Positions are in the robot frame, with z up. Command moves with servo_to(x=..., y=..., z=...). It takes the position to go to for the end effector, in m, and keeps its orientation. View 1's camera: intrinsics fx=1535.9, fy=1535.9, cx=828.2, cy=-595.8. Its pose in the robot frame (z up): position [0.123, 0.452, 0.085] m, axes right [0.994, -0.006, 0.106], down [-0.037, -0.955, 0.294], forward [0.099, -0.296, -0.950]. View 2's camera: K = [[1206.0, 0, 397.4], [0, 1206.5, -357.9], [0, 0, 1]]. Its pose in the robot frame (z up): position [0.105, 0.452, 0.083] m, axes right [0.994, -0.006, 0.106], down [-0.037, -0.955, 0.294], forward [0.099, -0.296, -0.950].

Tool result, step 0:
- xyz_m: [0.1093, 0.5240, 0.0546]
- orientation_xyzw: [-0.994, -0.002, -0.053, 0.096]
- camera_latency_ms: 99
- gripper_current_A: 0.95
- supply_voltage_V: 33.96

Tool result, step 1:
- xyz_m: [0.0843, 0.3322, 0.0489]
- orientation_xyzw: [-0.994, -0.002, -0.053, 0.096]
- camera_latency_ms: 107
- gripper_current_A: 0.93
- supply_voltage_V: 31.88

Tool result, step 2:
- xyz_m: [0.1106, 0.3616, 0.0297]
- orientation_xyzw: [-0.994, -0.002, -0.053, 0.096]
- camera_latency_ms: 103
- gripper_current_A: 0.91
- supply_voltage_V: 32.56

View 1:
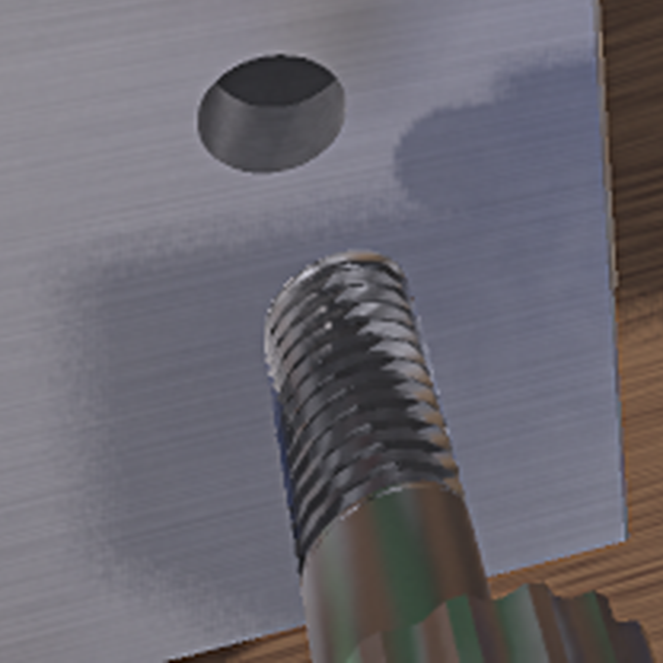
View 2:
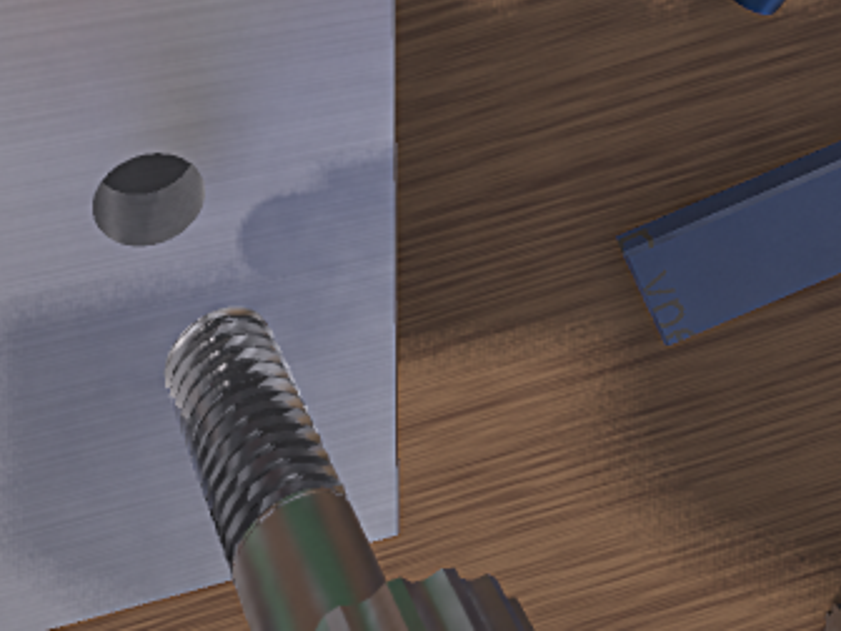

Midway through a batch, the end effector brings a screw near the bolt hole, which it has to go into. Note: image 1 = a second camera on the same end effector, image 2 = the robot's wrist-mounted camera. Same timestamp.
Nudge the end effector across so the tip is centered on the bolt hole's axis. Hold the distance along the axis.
servo_to(x=0.1061, y=0.3674, z=0.0304)
